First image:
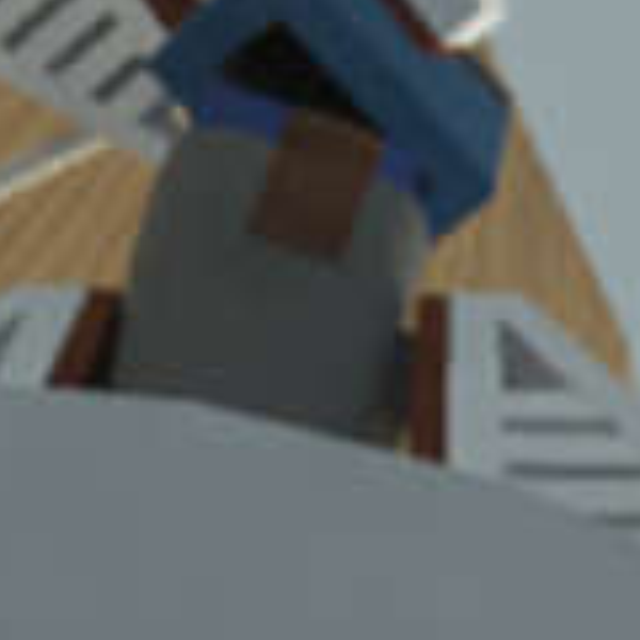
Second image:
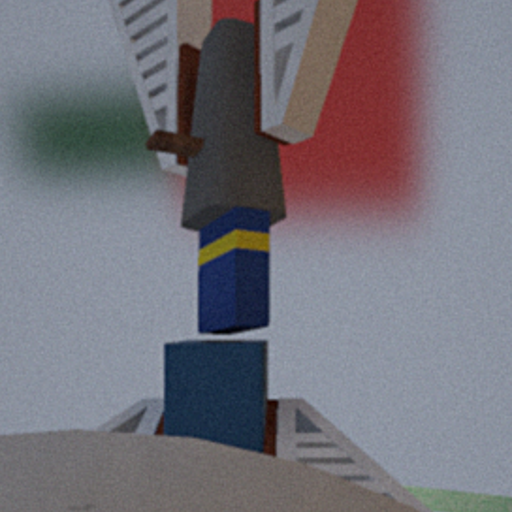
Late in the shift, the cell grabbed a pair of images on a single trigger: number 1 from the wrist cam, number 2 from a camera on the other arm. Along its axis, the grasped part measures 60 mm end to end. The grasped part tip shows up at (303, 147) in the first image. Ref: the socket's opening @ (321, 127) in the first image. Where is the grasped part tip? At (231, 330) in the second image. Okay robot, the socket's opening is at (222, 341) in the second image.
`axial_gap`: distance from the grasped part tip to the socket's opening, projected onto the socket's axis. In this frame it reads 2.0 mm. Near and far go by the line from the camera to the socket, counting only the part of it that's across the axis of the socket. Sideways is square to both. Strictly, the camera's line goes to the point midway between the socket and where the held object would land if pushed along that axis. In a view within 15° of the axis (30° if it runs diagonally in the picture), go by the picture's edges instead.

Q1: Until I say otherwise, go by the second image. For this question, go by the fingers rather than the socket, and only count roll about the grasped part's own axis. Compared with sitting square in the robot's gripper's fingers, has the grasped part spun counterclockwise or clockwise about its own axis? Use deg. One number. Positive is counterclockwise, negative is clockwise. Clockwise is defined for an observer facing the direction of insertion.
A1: -20
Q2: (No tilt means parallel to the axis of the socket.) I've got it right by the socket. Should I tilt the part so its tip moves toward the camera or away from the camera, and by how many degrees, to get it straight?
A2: Tip away from the camera, 6°
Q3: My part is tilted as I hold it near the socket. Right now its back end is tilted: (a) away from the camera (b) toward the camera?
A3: a
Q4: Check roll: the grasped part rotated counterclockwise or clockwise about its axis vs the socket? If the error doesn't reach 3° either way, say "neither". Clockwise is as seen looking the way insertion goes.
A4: Counterclockwise
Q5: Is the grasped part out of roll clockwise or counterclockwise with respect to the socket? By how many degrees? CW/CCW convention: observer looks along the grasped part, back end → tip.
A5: Counterclockwise, 28°
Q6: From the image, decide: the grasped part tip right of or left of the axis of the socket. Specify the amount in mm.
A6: Right, 1.9 mm
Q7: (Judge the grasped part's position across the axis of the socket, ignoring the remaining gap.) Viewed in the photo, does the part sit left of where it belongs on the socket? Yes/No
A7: No
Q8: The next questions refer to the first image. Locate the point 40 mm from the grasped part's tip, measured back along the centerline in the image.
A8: (251, 364)
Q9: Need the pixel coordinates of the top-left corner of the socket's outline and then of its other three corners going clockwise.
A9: (218, 70), (276, 20), (424, 184), (365, 232)
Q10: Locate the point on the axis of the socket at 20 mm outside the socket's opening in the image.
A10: (283, 199)
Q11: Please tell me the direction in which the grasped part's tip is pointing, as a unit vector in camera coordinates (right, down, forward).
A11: [-0.01, -0.34, 0.94]
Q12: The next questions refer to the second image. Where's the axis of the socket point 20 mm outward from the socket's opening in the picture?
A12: (222, 237)
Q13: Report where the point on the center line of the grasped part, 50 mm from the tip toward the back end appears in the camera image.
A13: (233, 83)
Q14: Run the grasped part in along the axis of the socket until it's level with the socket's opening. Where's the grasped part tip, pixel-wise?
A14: (231, 341)
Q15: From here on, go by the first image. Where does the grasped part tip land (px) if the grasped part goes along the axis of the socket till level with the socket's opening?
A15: (307, 141)
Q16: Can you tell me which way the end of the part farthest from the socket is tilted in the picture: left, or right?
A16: Right
